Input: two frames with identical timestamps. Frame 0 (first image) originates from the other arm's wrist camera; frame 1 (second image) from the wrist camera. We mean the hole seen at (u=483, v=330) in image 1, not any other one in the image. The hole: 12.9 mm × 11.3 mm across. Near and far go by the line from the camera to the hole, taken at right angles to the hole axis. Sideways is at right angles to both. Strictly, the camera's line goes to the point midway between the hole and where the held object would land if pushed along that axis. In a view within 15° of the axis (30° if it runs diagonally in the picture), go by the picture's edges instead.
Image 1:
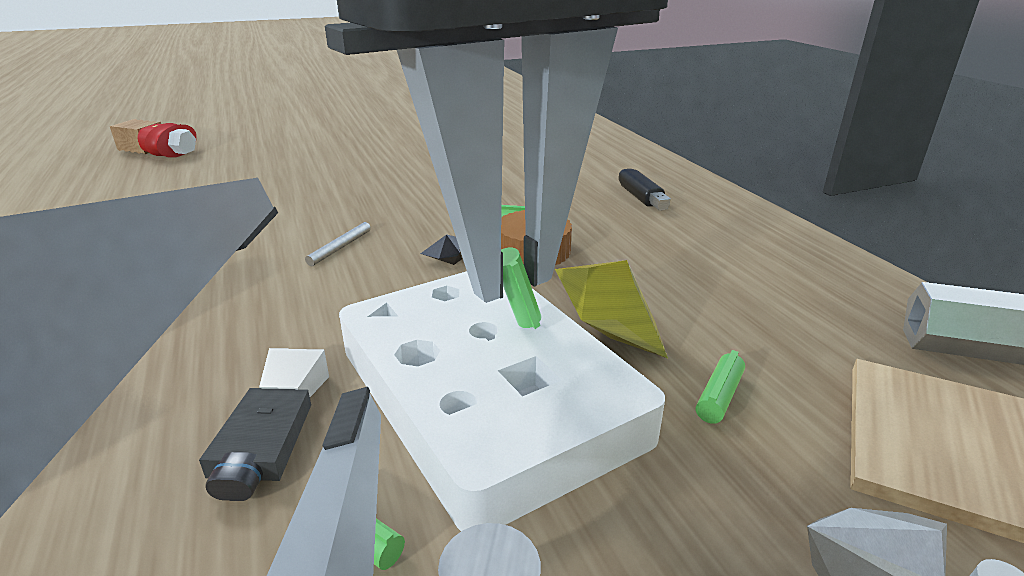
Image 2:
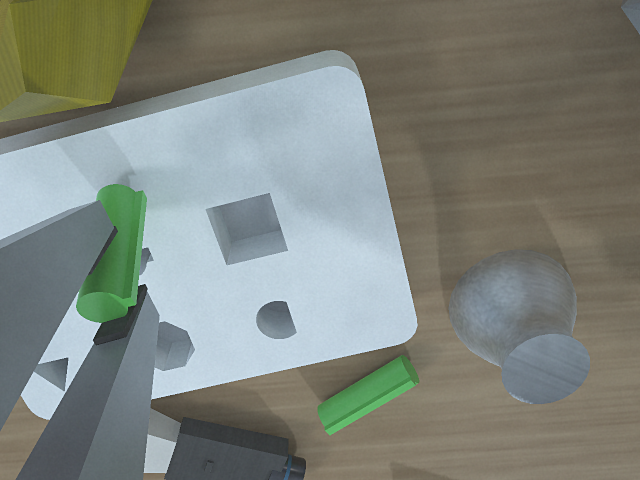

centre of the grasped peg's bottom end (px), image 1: [529, 318]
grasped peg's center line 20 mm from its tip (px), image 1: [515, 281]
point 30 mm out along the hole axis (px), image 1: [481, 262]
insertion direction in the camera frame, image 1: [0.00, 0.86, 0.51]
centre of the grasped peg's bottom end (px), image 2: [118, 200]
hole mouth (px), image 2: [124, 260]
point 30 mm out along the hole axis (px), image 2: [87, 328]
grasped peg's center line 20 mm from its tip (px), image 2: [109, 262]
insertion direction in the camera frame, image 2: [-0.02, -0.45, 0.89]
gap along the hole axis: 3 mm
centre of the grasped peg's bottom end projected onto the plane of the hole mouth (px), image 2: [121, 195]
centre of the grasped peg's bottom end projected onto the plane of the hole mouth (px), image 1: [529, 325]

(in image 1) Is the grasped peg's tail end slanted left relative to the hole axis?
yes

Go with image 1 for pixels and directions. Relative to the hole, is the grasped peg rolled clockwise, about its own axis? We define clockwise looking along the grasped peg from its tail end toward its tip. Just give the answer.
yes

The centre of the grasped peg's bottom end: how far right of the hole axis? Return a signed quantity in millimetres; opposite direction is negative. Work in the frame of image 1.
18

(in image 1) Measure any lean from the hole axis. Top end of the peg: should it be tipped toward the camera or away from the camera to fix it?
away

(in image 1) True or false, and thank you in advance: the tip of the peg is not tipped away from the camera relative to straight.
False

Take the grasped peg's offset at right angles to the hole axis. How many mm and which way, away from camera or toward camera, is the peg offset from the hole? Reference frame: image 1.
3 mm away from the camera.
